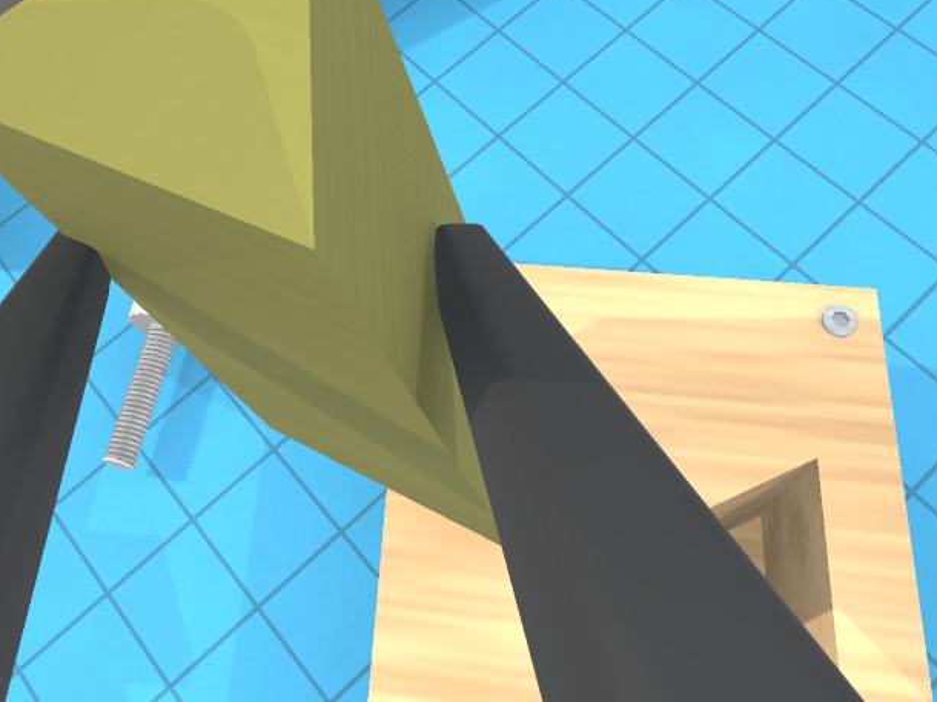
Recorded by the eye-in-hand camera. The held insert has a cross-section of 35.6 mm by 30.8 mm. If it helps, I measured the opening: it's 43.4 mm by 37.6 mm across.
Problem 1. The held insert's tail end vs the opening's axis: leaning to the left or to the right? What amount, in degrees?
9° left
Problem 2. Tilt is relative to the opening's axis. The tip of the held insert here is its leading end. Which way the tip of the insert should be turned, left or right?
It should be turned to the left.
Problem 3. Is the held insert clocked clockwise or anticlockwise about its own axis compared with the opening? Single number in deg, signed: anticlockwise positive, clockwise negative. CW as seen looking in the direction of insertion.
+8
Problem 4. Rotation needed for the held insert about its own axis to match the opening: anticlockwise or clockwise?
clockwise
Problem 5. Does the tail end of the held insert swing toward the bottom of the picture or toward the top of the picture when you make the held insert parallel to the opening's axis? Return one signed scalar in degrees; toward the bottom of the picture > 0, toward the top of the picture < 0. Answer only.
+1
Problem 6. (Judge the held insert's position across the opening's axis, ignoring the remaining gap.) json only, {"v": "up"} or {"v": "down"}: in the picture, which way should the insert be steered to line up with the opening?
{"v": "down"}
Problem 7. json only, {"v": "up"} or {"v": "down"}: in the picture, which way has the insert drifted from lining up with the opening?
{"v": "up"}
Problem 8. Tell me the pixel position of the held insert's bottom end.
x=421, y=414
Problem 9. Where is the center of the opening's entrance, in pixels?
x=726, y=622
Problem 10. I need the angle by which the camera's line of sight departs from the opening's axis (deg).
14
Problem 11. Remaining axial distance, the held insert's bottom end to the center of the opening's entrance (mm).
Hard to tell when looking along the axis: about 6 to 23 mm. A side view would settle it.
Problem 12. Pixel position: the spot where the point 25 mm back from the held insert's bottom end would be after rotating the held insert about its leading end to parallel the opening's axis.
x=413, y=347
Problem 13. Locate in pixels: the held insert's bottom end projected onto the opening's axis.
x=748, y=606
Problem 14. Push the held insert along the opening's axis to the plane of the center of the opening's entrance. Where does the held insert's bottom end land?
x=425, y=442
